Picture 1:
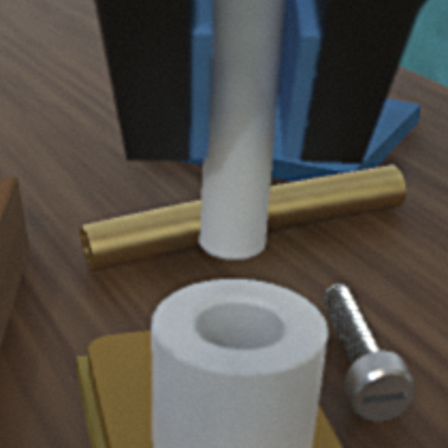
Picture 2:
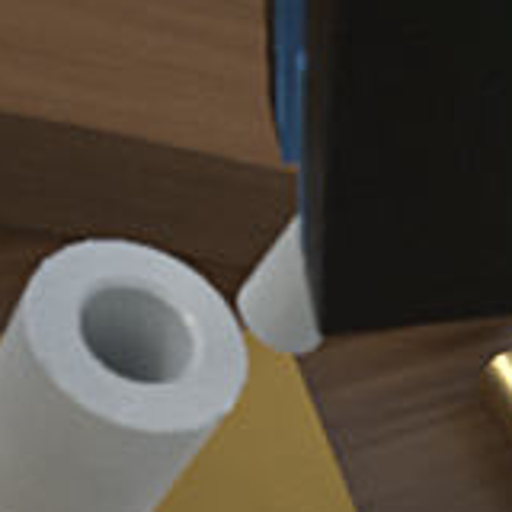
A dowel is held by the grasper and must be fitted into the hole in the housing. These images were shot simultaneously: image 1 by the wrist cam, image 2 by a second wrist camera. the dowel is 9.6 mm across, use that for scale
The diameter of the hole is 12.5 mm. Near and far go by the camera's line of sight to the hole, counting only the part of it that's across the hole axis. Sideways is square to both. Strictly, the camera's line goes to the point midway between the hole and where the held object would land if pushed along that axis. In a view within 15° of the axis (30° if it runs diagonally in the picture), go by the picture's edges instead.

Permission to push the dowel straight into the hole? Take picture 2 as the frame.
Not yet. Move the dowel 11 mm left and 8 mm closer to the camera. Then guide it straight in.
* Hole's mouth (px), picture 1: [240, 321]
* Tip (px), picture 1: [232, 246]
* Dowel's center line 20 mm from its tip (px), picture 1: [240, 117]
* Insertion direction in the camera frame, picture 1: [-0.02, 0.77, 0.64]
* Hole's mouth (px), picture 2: [140, 329]
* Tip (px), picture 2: [278, 319]
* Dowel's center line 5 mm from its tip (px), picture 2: [301, 290]
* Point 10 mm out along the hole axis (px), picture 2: [180, 267]
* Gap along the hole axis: 5 mm
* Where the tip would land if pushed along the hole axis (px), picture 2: [258, 345]
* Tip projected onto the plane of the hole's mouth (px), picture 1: [230, 273]

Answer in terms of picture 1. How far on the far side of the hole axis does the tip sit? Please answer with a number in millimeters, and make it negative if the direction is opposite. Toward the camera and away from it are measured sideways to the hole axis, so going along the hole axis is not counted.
13

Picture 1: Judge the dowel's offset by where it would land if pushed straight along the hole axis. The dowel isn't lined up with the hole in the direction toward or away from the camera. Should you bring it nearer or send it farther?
Nearer
